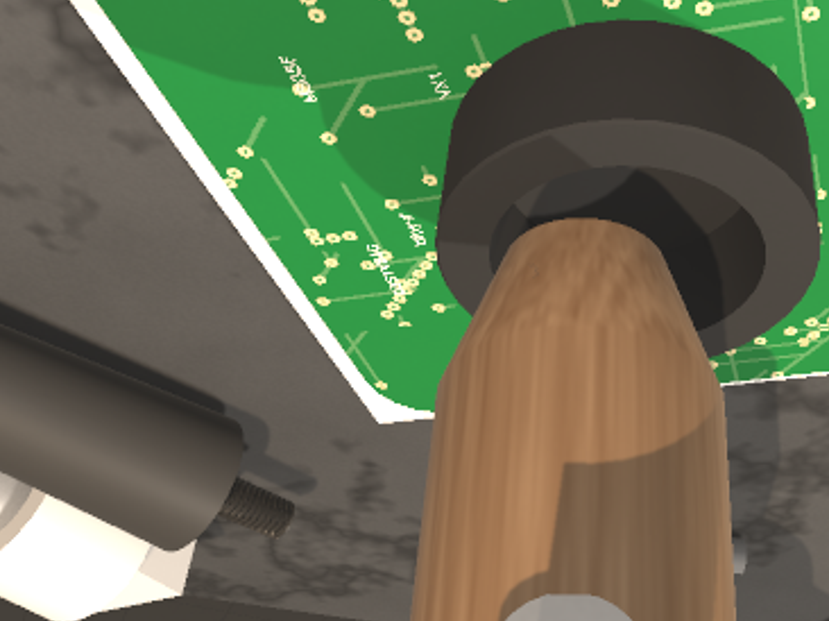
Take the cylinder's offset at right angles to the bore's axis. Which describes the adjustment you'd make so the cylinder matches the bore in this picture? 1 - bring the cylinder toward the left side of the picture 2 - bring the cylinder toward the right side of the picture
2
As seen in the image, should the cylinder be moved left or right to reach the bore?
Right
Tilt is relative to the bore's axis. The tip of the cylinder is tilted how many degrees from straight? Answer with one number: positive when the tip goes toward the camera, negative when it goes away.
+2°
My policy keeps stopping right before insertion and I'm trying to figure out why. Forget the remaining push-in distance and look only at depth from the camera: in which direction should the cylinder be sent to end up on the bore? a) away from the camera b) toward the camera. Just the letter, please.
a
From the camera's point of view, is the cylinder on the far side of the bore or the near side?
The near side
